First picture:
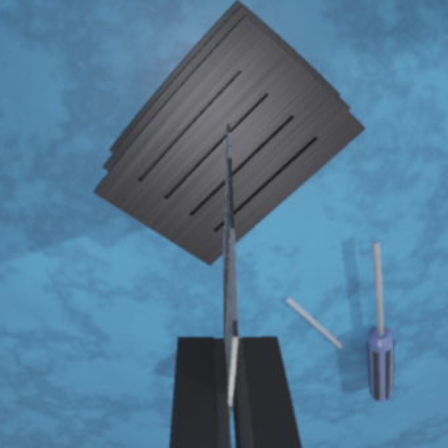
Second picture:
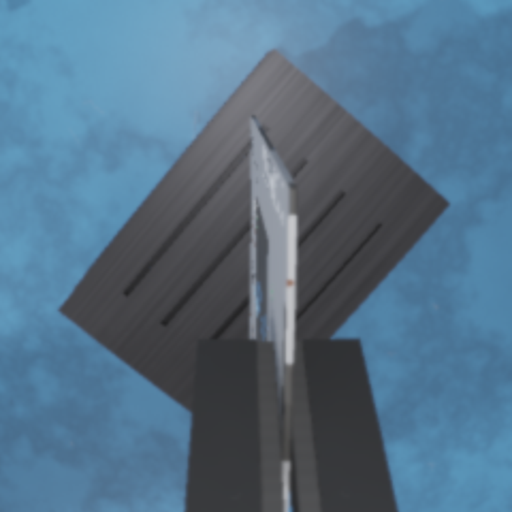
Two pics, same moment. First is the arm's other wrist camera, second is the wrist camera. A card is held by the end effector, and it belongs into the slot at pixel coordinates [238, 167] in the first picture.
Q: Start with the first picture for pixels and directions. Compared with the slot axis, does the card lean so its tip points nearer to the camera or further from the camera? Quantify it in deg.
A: 2° further
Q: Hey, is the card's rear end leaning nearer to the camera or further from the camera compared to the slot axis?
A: nearer
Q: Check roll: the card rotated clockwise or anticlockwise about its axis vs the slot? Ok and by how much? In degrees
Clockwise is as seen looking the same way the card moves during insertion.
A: 40° anticlockwise
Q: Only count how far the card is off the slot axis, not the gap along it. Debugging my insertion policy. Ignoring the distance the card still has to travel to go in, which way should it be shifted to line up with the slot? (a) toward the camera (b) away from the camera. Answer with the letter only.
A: a
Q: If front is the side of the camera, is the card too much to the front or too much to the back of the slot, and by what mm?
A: Too much to the back, 4.5 mm.
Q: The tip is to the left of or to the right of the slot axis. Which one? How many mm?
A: 5.3 mm left
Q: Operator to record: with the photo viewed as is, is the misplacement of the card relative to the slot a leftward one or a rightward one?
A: Leftward
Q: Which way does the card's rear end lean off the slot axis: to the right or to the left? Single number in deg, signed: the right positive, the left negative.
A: -2
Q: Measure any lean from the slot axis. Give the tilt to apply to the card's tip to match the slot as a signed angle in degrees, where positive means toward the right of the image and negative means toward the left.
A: -2°
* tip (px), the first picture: (226, 196)
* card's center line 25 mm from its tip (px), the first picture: (226, 239)
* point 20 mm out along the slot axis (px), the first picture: (242, 198)
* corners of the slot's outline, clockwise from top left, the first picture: (189, 212), (289, 115), (292, 118), (193, 215)
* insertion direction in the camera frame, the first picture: [0.00, -0.66, 0.75]
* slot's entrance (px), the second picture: (232, 244)
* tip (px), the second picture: (252, 233)
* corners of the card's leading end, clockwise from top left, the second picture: (250, 121), (254, 121), (253, 337), (249, 337)
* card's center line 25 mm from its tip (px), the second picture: (258, 265)
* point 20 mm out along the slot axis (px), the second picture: (231, 266)
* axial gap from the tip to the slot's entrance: 10.8 mm
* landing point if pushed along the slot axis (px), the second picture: (251, 223)
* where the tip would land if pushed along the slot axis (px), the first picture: (224, 180)
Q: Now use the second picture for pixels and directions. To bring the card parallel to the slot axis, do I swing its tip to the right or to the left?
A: right
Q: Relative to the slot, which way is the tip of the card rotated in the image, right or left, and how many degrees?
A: Left, 2 degrees
